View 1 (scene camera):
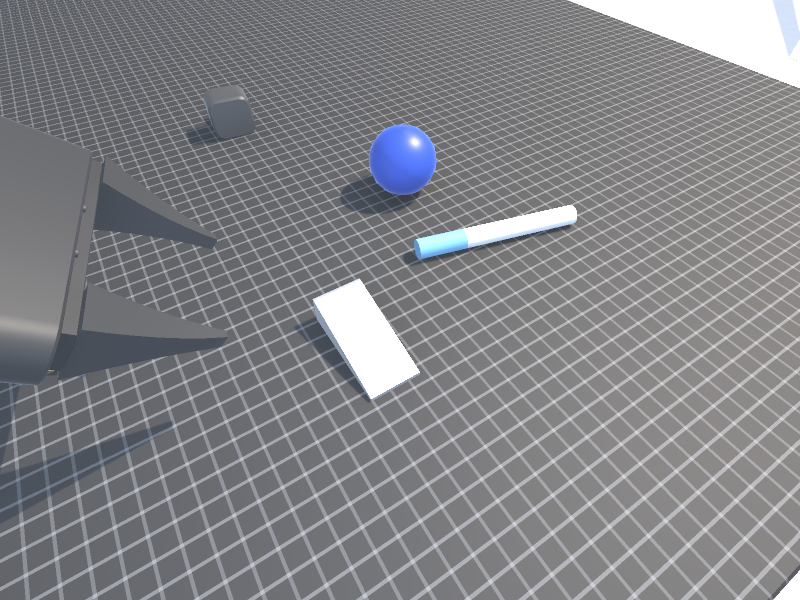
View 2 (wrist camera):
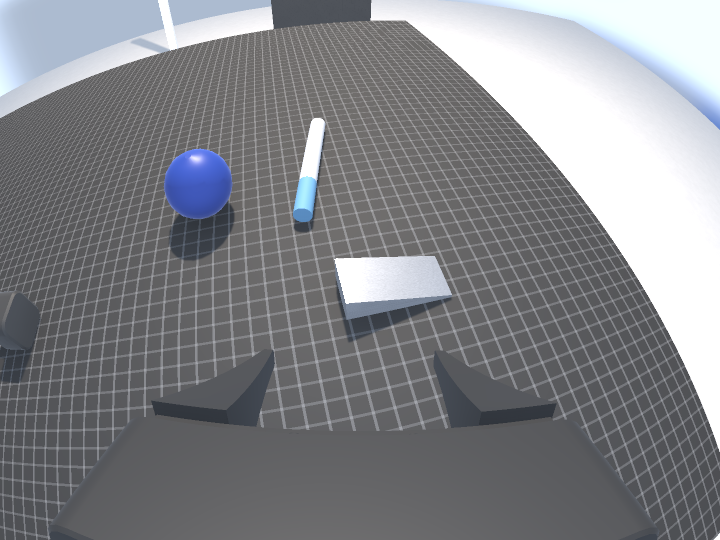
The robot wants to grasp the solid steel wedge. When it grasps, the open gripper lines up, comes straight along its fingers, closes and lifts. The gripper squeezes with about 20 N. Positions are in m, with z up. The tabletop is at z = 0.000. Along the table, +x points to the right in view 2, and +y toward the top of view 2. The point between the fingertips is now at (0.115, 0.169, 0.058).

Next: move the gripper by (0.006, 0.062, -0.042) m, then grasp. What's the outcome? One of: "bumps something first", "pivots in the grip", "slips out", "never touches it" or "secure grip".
slips out

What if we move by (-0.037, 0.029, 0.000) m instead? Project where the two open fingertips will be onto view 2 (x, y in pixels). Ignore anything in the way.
(214, 303) and (357, 306)

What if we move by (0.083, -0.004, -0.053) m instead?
(426, 395) and (538, 387)

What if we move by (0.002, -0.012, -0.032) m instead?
(288, 398) and (428, 398)

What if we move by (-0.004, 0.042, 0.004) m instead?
(274, 280) and (420, 281)
